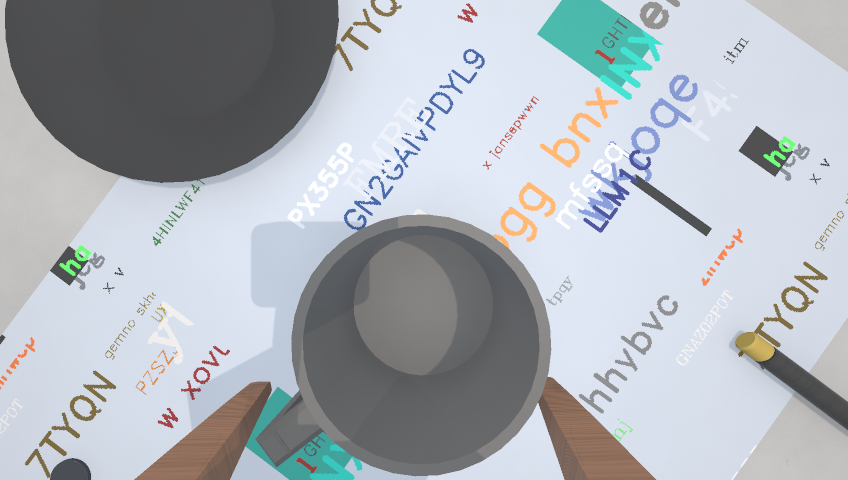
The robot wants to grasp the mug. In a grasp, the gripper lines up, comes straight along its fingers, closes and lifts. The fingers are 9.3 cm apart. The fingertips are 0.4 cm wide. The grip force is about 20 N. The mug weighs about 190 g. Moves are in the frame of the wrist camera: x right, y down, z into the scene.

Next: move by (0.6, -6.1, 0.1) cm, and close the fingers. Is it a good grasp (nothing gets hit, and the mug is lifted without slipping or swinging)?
No.
